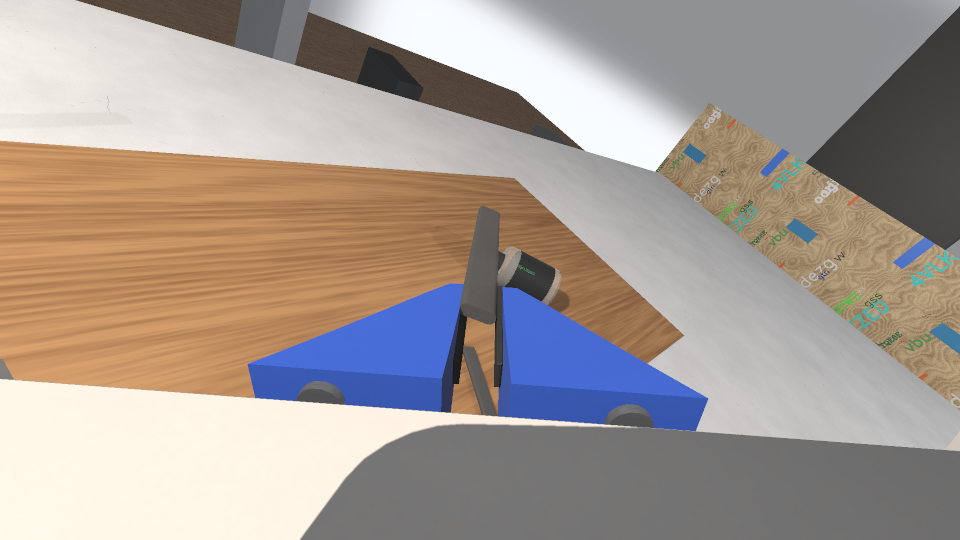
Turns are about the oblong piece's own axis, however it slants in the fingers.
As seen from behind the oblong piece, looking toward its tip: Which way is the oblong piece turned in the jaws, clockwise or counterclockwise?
Clockwise
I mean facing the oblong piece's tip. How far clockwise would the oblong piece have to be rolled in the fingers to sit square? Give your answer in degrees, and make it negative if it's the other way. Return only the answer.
18
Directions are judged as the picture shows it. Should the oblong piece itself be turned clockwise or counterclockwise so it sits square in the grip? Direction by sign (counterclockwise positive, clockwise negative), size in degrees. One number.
18
